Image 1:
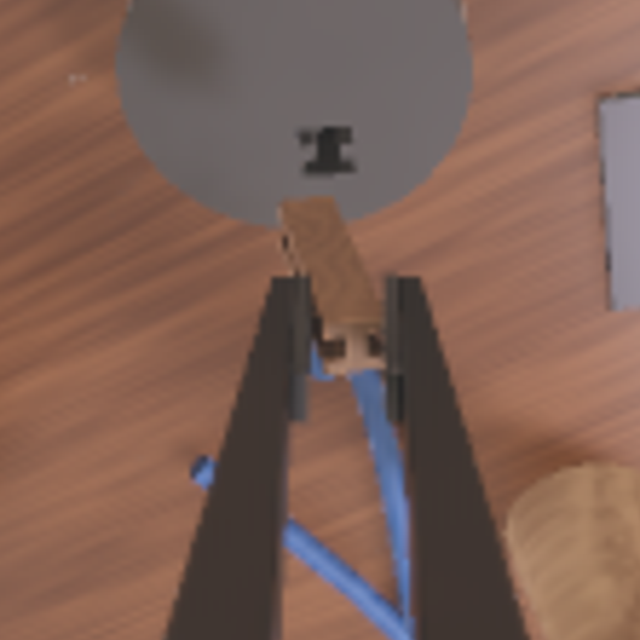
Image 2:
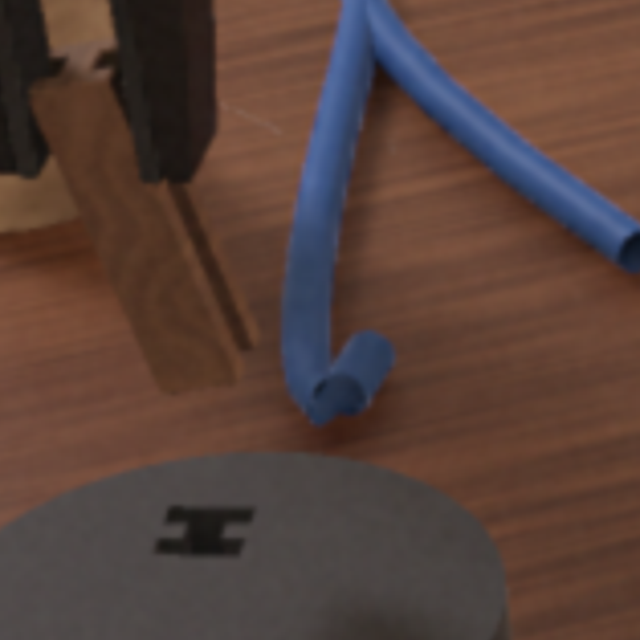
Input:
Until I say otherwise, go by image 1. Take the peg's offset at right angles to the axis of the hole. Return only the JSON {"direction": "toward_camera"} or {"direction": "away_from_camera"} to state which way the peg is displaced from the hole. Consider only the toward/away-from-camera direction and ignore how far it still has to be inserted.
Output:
{"direction": "away_from_camera"}
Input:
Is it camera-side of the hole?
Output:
No.
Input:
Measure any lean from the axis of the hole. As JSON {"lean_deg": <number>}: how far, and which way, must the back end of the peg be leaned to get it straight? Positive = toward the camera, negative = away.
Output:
{"lean_deg": -4}
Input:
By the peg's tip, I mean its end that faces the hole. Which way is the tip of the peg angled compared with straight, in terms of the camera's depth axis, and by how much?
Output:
Away from the camera, 4°
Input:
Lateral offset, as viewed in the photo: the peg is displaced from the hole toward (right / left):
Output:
Left
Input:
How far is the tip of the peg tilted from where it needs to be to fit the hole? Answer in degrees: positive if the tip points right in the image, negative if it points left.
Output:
-12°
